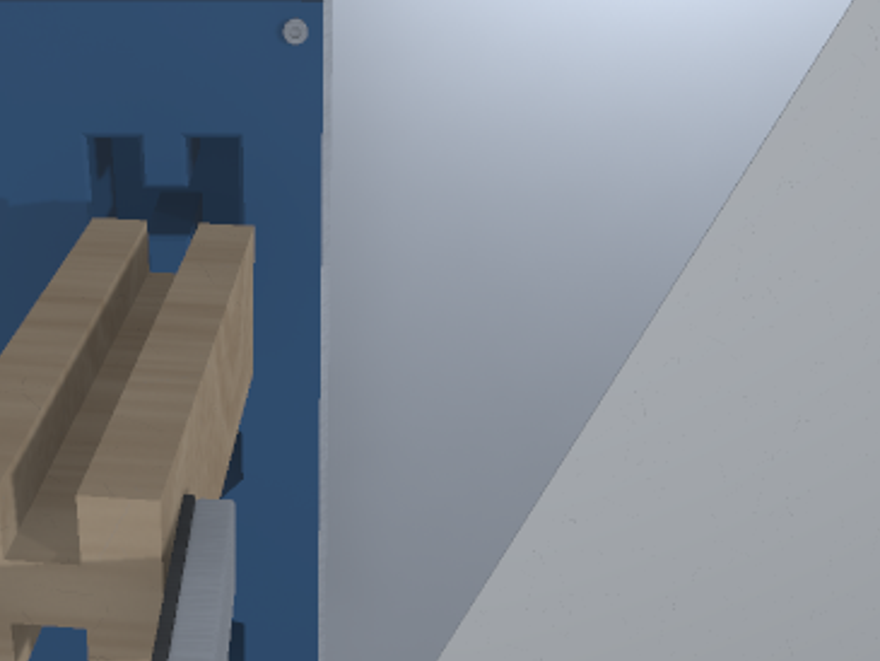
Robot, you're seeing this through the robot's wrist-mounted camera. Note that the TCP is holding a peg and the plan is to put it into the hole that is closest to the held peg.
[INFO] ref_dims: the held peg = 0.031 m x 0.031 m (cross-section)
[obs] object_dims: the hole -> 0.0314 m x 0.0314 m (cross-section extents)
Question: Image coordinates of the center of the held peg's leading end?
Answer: (175, 297)

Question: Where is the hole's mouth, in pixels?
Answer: (165, 212)

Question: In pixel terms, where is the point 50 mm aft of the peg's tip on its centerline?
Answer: (123, 415)

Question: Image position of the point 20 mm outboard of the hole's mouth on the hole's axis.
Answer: (155, 244)

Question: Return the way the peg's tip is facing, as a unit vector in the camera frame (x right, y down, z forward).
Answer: [0.08, -0.50, 0.86]

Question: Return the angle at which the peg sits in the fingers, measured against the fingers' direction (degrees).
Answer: 5°

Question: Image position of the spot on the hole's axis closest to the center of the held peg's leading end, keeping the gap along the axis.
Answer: (151, 255)

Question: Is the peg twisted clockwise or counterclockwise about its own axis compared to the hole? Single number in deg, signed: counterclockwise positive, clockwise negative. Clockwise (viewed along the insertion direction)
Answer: -1

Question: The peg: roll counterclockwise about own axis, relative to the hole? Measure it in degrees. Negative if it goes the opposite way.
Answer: -1

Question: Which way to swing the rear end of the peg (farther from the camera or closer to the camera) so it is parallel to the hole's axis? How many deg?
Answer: closer, 2°

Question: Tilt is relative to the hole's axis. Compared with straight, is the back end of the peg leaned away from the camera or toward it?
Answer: Away from the camera

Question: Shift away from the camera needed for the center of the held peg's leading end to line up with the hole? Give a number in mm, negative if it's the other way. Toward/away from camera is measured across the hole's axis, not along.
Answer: -6.8

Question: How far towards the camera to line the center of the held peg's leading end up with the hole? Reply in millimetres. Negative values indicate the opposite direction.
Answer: 6.8

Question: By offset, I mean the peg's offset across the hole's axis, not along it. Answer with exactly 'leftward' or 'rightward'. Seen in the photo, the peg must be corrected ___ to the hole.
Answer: leftward

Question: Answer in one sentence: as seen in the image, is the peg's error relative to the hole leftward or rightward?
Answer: Its error is rightward.

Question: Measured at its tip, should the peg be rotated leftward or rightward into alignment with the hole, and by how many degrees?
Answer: Leftward, 4°
